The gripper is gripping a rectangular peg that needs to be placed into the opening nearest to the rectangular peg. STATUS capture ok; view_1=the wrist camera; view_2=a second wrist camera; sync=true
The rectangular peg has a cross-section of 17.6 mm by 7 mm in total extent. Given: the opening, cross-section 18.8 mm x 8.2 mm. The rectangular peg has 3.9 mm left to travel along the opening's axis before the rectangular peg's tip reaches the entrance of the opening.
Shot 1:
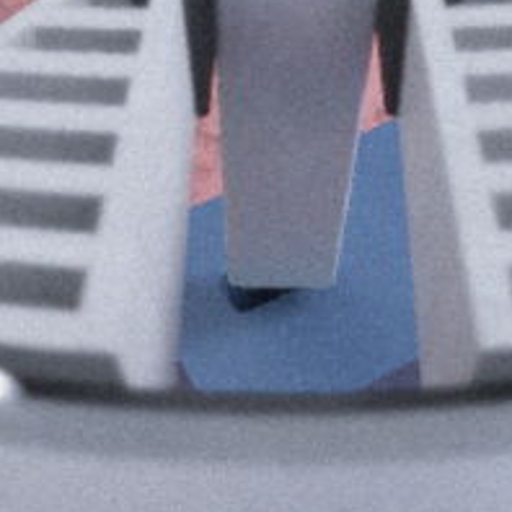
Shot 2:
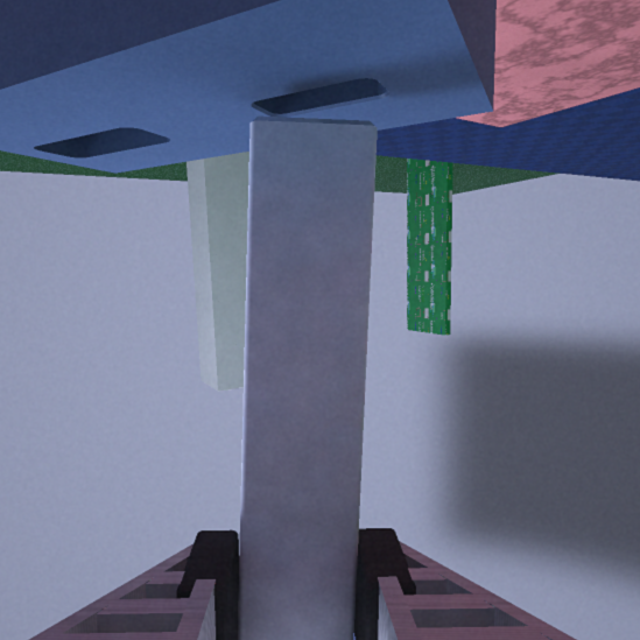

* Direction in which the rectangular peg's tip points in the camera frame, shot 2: [0.04, -1.00, -0.08]
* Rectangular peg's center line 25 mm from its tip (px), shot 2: [307, 301]
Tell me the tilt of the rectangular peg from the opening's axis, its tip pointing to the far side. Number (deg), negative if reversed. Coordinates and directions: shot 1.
5
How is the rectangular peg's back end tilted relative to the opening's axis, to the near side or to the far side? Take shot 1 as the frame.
Near side
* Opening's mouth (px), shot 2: [318, 99]
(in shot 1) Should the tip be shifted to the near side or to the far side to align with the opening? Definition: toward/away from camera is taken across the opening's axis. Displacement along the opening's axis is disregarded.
Far side
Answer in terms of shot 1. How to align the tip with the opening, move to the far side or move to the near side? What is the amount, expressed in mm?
Far side, 1.7 mm
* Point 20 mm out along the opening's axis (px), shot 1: [270, 212]
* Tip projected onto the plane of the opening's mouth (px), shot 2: [312, 96]
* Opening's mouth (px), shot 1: [276, 274]
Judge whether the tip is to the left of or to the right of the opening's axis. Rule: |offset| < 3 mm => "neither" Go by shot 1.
neither
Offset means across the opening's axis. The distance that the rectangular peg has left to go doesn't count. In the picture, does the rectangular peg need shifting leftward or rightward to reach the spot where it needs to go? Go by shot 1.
It needs shifting leftward.
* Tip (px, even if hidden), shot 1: [281, 271]
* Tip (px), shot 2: [313, 125]
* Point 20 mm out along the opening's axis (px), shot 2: [322, 241]
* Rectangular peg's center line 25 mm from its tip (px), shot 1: [285, 198]
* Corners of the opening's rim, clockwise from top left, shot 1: [217, 278], [313, 235], [336, 269], [237, 314]
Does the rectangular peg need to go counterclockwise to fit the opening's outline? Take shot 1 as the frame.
Yes
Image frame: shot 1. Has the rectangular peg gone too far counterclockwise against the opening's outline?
No
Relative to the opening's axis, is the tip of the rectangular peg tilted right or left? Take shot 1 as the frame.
Left
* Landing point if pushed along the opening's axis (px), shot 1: [282, 282]
